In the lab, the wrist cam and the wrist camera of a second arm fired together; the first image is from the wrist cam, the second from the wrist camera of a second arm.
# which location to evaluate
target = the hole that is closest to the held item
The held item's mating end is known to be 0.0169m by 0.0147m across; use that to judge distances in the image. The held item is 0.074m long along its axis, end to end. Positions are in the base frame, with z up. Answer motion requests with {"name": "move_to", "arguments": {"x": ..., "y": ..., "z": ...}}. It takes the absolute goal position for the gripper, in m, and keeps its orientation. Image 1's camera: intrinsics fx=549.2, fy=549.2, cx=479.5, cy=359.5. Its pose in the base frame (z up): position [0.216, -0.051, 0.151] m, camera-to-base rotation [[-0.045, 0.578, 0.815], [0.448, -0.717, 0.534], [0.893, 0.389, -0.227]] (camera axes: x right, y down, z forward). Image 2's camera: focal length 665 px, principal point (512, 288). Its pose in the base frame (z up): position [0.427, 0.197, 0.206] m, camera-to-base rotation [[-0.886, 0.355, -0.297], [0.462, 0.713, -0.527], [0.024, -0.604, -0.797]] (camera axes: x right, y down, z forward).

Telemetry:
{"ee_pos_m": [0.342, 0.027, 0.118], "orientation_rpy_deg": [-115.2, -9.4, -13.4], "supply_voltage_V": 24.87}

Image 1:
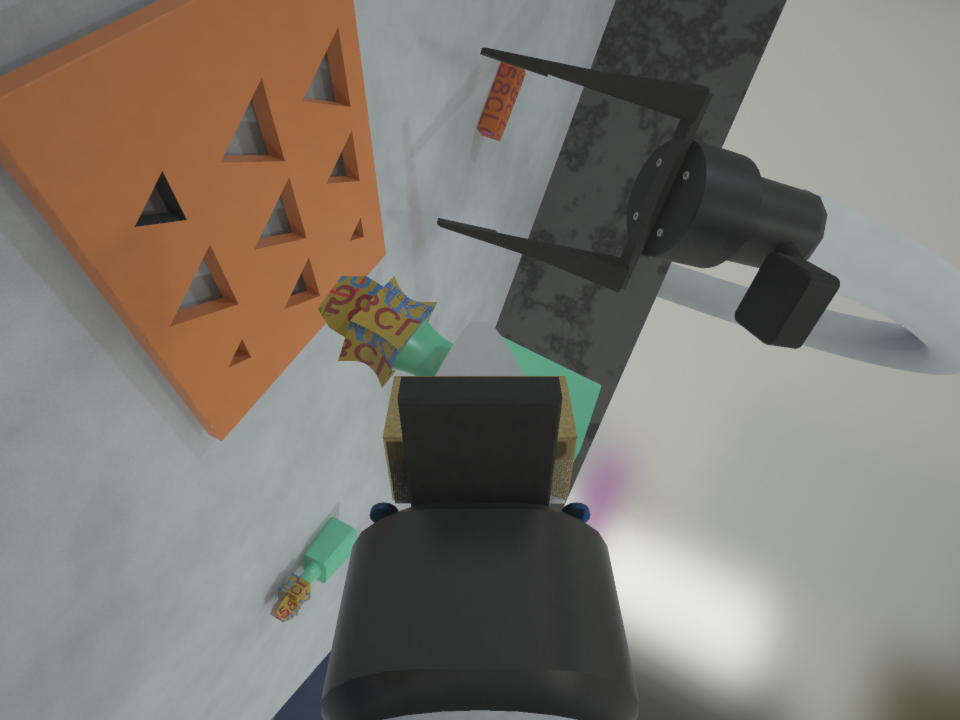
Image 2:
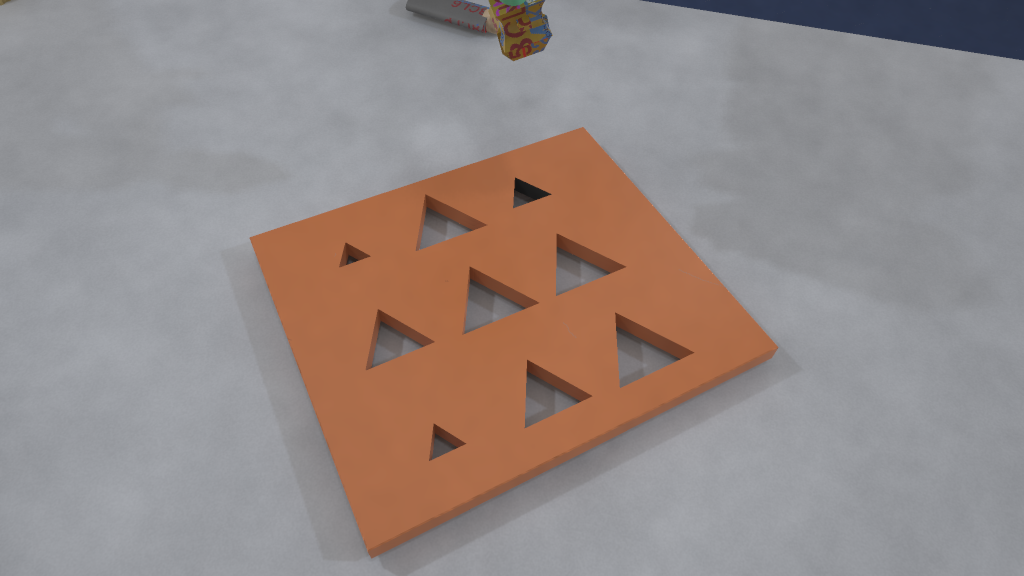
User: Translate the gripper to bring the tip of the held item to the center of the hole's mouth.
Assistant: {"name": "move_to", "arguments": {"x": 0.341, "y": 0.032, "z": 0.054}}
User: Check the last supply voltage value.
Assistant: 24.87 V
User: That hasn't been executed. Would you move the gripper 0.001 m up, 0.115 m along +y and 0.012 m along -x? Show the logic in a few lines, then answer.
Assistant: Now at [0.342, 0.027, 0.118]
Move by [-0.012, 0.115, 0.001]
x: 0.342 - 0.012 = 0.330
y: 0.027 + 0.115 = 0.142
z: 0.118 + 0.001 = 0.119
=> {"name": "move_to", "arguments": {"x": 0.330, "y": 0.142, "z": 0.119}}
